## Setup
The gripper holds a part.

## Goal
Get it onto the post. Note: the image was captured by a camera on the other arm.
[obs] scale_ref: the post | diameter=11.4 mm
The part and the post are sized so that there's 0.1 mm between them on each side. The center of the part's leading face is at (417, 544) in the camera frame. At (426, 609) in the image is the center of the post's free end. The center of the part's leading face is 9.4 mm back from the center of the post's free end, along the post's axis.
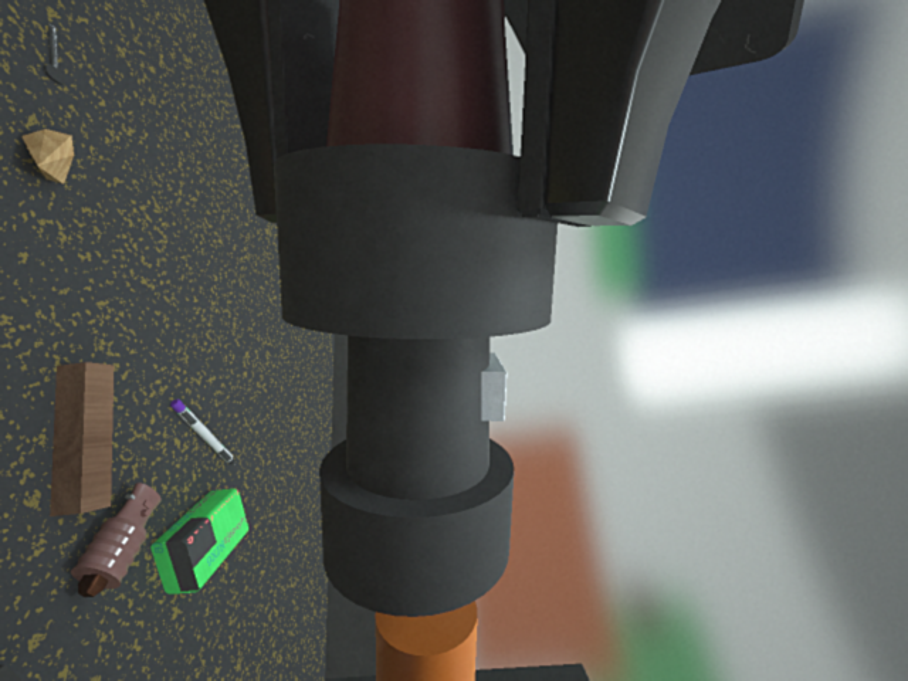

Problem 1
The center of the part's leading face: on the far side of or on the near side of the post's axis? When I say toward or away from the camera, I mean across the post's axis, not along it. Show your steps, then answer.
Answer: Leading end at (417, 544), post at (426, 609)
Gap along the axis ≈ 9.4 mm
Pushed straight on, it lands at (416, 620)
Its miss has a component of 10.7 px to the near side
Scale that way ≈ 7.4 px/mm
Offset = 10.7 / 7.4 = 1.4 mm
Answer: near side
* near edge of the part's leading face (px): (415, 619)
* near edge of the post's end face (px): (426, 655)
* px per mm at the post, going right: 8.9
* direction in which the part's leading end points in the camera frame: [-0.03, 0.98, 0.20]
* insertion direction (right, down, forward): [-0.03, 0.98, 0.20]
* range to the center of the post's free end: 5.8 cm
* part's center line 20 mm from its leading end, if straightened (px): (420, 359)
